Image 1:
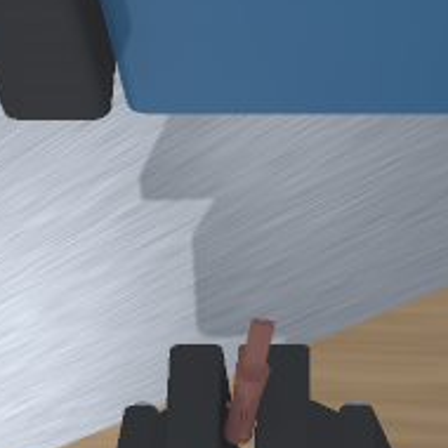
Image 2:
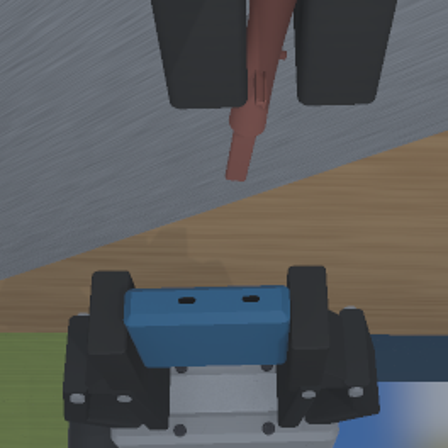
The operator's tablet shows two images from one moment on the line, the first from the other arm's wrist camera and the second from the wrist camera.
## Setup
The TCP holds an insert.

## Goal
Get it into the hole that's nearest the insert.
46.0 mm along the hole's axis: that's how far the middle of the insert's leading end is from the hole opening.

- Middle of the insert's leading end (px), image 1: (263, 322)
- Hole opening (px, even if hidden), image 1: (225, 87)
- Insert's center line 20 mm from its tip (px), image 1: (248, 385)
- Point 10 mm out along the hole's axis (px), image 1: (232, 154)
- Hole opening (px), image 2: (250, 298)
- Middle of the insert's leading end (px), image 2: (235, 178)
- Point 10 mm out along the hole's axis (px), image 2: (249, 278)
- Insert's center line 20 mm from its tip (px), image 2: (253, 94)
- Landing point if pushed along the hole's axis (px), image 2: (243, 301)
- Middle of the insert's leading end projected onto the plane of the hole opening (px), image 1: (242, 93)

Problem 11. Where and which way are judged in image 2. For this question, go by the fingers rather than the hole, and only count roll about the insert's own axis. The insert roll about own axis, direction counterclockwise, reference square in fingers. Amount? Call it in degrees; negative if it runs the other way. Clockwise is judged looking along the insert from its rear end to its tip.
0

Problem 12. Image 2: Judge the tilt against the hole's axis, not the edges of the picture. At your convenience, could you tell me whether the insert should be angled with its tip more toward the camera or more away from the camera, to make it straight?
Toward

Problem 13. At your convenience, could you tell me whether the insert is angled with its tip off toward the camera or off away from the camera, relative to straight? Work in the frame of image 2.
Away

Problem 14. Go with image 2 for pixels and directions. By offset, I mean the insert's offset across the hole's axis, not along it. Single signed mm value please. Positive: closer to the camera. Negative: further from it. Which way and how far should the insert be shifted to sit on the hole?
-1

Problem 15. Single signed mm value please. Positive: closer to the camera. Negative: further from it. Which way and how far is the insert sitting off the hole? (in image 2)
1

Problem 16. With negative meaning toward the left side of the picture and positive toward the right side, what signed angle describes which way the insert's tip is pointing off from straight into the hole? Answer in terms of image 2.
-11°

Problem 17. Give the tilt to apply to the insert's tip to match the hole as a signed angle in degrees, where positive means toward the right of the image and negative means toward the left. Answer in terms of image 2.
+11°

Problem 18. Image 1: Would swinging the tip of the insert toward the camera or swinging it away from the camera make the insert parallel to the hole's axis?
Toward
